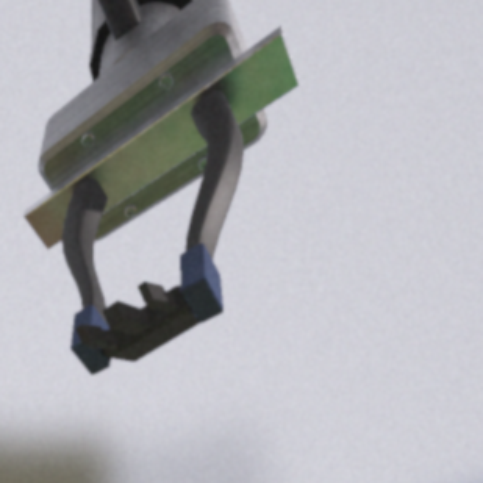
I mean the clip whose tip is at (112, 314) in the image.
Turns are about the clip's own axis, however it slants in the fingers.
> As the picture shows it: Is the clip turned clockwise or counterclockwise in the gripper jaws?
counterclockwise
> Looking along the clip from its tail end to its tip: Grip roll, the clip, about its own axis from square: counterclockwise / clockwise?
clockwise
